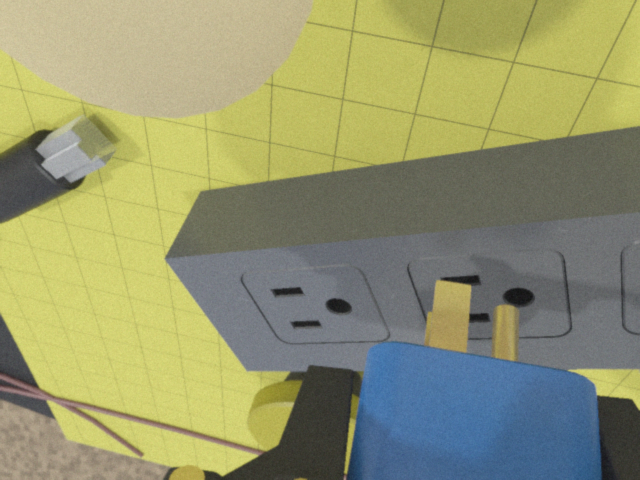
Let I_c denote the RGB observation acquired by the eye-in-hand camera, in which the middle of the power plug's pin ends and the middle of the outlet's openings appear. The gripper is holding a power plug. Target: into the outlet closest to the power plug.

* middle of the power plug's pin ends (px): (475, 303)
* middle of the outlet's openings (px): (490, 299)
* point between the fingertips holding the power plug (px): (462, 406)
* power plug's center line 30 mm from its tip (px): (464, 462)
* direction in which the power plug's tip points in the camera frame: [0.20, -0.81, 0.55]
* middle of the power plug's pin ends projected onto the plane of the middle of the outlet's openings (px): (476, 264)
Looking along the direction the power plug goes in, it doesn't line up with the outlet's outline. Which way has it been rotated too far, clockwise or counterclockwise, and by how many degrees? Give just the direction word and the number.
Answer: clockwise 20.2
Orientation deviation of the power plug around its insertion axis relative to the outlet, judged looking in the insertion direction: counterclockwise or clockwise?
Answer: clockwise
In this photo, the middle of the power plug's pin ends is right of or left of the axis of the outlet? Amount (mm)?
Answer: left, 2.9 mm
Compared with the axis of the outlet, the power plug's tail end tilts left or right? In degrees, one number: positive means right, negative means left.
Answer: -1.2
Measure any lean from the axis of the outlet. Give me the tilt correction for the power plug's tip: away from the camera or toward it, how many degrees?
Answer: Away from the camera, 9.7°
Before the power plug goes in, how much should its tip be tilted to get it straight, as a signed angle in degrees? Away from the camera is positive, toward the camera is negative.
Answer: +9.7°
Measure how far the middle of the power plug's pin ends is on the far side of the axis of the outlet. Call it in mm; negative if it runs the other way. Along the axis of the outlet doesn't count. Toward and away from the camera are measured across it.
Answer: -11.0
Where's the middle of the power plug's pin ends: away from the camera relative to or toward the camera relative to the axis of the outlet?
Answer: toward
